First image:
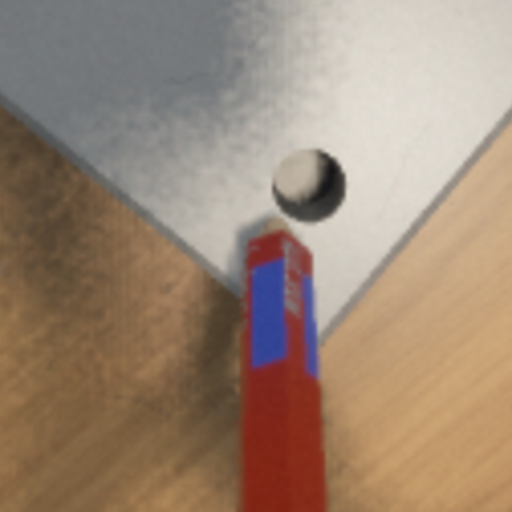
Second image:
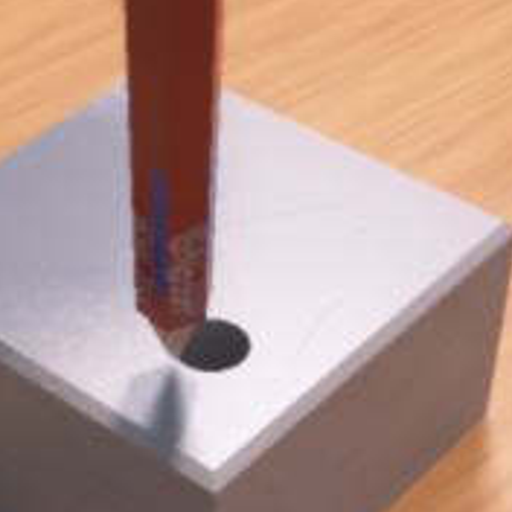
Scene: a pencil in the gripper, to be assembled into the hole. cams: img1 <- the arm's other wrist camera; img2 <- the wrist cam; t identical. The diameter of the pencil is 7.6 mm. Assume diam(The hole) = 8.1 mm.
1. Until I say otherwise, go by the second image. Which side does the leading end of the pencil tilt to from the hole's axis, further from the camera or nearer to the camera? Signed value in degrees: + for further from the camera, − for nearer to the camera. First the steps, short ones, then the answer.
If it were straight, the pencil would be seen about 47° from end-on
It's seen about 28° from end-on
Its rear end leans 47 - 28 = 19° nearer to the camera, so its leading end points further from the camera
So: 19
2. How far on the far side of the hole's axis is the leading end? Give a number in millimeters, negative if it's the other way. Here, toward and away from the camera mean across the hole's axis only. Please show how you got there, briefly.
Leading end at [173, 356], hole at [210, 344]
Gap along the axis ≈ 1.1 mm
Pushed straight in, it lands at [173, 364]
Its miss has a component of 20.2 px nearer to the camera
Scale that way ≈ 6.79 px/mm
Offset = 20.2 / 6.79 = 3.0 mm
So: -3.0
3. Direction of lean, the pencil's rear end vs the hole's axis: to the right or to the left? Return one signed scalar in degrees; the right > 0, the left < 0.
0
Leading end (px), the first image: [275, 214]
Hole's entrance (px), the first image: [309, 186]
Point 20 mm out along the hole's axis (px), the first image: [313, 199]
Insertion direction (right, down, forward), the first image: [-0.01, -0.24, 0.97]
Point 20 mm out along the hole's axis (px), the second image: [214, 184]
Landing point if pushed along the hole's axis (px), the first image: [275, 213]
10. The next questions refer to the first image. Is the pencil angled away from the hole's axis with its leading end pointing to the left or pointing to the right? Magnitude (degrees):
0 degrees
